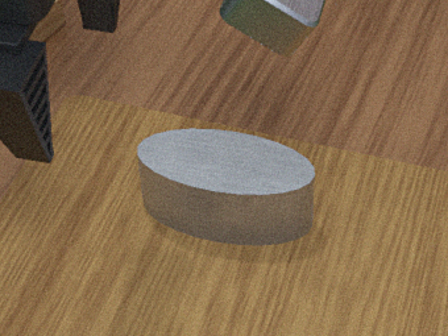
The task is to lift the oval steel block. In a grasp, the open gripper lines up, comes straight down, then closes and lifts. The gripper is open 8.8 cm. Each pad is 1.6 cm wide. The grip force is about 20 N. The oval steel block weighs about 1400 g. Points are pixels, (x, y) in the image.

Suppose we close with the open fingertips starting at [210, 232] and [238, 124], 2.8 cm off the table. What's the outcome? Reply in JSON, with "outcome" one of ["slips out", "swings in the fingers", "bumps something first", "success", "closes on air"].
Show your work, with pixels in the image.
Way in: clear.
The fingers overlap it by 1.7 cm from their tips.
Width at the pads: 4.8 cm
Once gripped, the pads press on it head-on.
Weight: about 1400 g
Center of mass: [225, 186], 0.1 cm horizontally from the middle of where it's gripped
The pads can hold that.
Answer: {"outcome": "success"}
